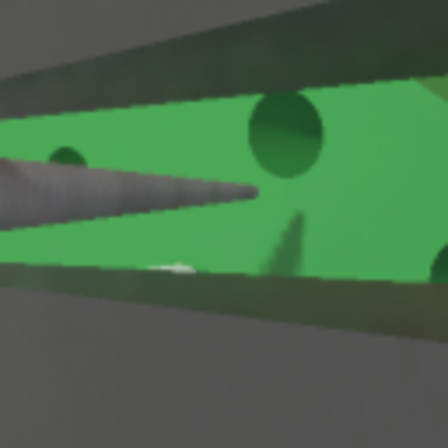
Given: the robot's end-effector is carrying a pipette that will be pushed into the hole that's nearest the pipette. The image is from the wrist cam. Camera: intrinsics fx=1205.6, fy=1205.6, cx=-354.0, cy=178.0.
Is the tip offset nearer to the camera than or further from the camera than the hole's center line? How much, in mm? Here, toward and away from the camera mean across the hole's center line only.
2 mm nearer
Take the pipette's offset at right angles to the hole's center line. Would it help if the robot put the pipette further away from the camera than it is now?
Yes
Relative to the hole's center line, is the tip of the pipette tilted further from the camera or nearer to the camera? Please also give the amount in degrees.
1.4 degrees nearer
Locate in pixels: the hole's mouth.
[284, 133]
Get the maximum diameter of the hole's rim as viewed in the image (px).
90
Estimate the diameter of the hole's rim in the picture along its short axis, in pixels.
75
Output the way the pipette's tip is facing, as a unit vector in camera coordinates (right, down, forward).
[0.95, 0.00, 0.32]
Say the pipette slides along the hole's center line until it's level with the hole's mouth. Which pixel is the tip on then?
[306, 186]
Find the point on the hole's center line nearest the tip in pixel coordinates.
[231, 138]
